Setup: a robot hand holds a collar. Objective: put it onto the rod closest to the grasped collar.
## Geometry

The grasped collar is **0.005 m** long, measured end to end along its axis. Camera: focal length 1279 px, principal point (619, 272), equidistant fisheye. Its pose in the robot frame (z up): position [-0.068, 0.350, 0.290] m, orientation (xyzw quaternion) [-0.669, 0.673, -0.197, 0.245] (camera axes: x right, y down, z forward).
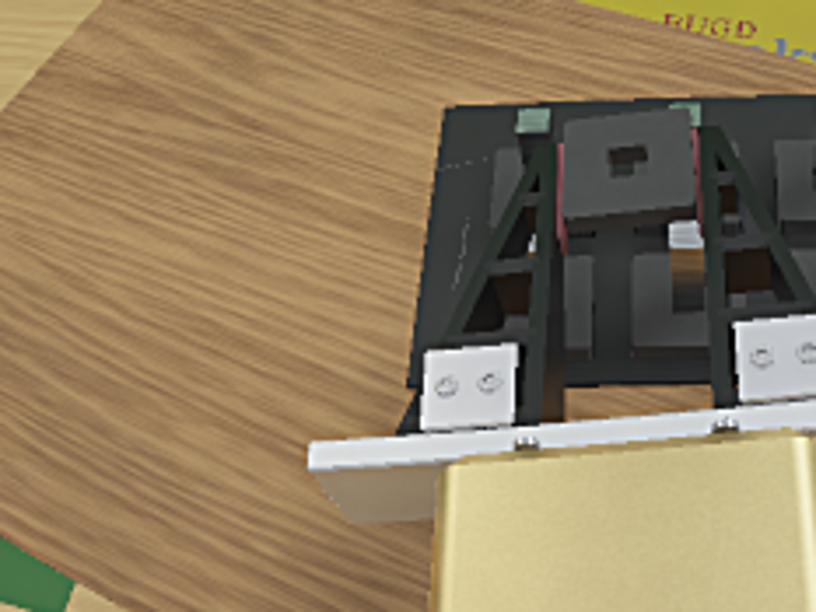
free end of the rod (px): (686, 234)
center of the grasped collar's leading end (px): (631, 177)
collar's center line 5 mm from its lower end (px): (628, 162)
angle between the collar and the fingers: 90 degrees
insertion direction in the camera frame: [0.07, 0.59, 0.80]
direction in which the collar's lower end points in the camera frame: [0.16, 0.59, 0.79]
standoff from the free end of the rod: 21.1 mm
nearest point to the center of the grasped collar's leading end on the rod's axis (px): (684, 172)

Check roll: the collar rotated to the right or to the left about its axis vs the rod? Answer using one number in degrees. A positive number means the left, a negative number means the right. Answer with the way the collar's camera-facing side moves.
-2

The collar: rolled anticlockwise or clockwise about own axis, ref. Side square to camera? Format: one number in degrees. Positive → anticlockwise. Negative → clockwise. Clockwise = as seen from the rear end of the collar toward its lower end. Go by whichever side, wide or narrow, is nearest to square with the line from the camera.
-9

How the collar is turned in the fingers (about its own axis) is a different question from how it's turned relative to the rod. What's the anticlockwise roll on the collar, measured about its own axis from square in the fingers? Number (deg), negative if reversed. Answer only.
0

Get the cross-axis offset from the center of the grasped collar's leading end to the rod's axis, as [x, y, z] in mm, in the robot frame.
[1.1, -11.1, 0.0]

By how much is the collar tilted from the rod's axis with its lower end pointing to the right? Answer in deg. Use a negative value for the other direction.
+5

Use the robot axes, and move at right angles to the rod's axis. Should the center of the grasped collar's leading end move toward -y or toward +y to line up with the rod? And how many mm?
11.1 mm -y

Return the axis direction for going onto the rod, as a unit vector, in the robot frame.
[0.00, 0.00, -1.00]

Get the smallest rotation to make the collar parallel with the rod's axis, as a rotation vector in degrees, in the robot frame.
[5, 0, 0]

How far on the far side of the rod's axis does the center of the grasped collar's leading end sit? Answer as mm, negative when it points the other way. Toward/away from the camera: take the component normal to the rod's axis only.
-0.6
